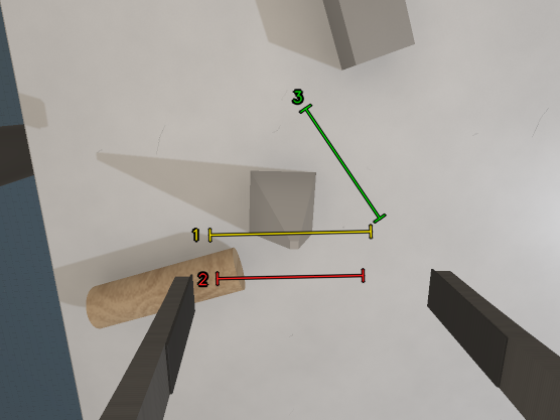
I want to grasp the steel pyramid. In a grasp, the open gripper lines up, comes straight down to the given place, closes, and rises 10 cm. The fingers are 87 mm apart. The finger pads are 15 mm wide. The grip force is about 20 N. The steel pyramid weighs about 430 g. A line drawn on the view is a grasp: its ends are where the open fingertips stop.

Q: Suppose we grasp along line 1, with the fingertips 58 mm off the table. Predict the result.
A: It's held firmly, and lifts cleanly.
